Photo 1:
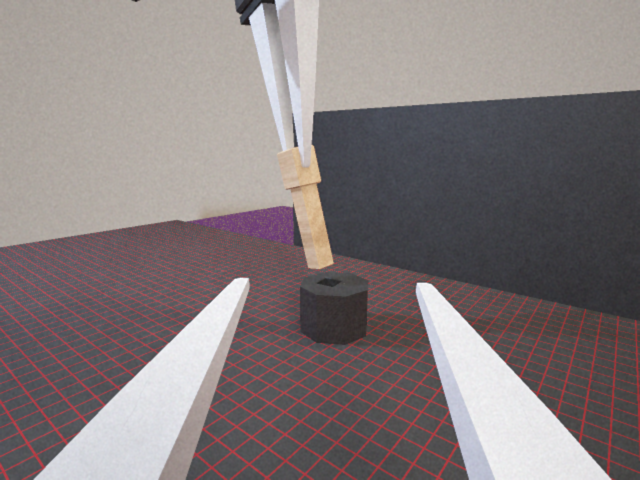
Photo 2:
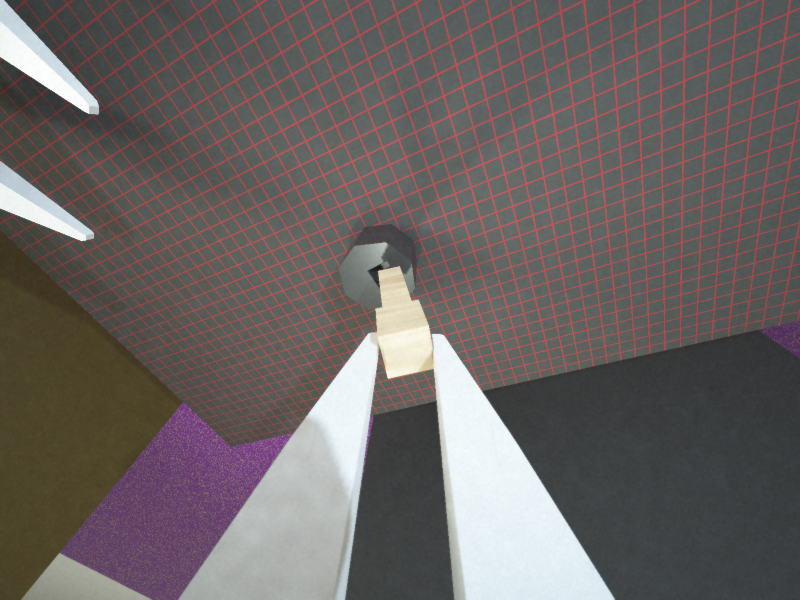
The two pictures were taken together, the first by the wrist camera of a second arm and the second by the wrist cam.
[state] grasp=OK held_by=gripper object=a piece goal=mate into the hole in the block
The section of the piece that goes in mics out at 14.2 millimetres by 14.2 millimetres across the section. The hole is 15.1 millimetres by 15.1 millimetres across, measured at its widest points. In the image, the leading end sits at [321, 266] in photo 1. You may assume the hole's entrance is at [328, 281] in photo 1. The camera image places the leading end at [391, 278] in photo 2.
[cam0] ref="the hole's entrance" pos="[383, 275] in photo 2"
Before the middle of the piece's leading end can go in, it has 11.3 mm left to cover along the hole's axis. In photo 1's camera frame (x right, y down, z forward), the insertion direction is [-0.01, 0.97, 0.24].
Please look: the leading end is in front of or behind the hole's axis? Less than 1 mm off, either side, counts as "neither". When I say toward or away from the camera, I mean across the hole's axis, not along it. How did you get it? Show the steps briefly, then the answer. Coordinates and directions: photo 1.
Photo 1: leading end at [321, 266], hole at [328, 281]
Photo 2: leading end at [391, 278], hole at [383, 275]
Let g be the gap along the axis, d the offset away from photo 1's camera, and s the offset to the right in photo 1
s ≈ -6.2 mm
In photo 1 it looks 12.0 mm out along the axis: 0.94 g + 0.35 d = 12.0
In photo 2 it looks 5.4 mm across the axis (right is positive): 0.97 d - 0.24 s = 5.4
Solving: g = 11.3 mm, d = 4.0 mm
=> behind
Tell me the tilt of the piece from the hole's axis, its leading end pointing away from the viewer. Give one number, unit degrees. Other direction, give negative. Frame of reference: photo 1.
-5
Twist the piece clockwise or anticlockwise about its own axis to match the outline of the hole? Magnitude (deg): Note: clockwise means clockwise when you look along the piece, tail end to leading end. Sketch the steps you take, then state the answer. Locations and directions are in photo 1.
Across its leading end, its midline runs from [314, 268] to [327, 263]
Matched to the hole, that would run from [316, 268] to [325, 263]
So it's rolled about 20° clockwise
=> 20° anticlockwise
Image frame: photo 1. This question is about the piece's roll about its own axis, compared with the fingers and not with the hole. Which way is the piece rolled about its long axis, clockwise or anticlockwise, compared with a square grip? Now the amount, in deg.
12° anticlockwise
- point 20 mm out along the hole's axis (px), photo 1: [329, 256]
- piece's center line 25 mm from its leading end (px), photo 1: [314, 234]
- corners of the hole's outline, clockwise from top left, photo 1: [315, 283], [325, 277], [342, 280], [332, 286]
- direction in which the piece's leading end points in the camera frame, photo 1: [0.21, 0.96, 0.16]
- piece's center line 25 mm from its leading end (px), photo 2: [394, 292]
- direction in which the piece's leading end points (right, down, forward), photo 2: [-0.10, -0.39, 0.92]
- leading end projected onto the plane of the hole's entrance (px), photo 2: [392, 270]
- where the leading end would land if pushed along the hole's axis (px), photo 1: [320, 280]
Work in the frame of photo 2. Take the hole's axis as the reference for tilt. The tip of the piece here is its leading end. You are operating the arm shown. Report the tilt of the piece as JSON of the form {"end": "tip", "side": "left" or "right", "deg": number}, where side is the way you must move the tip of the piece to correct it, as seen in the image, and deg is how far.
{"end": "tip", "side": "right", "deg": 8}
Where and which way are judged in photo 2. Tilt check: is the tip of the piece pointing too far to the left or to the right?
left
